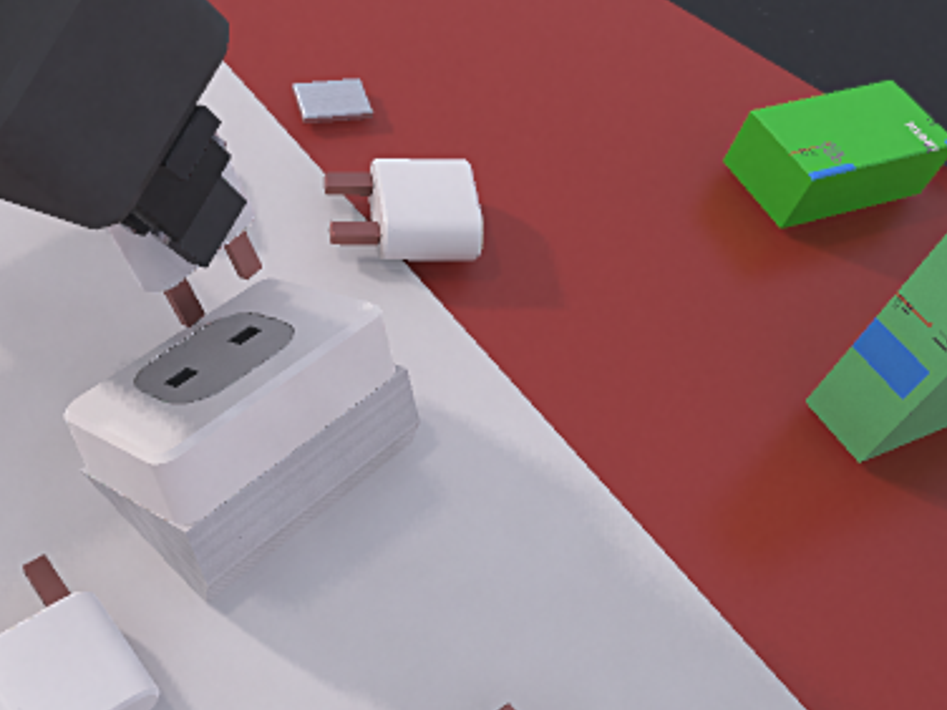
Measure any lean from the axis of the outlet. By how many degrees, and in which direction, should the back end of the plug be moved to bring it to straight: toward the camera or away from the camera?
5°, away from the camera
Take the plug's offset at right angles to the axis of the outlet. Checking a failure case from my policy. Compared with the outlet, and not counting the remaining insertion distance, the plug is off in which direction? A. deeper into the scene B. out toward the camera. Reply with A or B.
A
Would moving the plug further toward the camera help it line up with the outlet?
Yes
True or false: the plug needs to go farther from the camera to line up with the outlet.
False
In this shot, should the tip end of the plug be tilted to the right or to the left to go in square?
It should be tilted to the left.
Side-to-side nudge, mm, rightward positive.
-7.6 mm
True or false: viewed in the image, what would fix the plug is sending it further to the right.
False
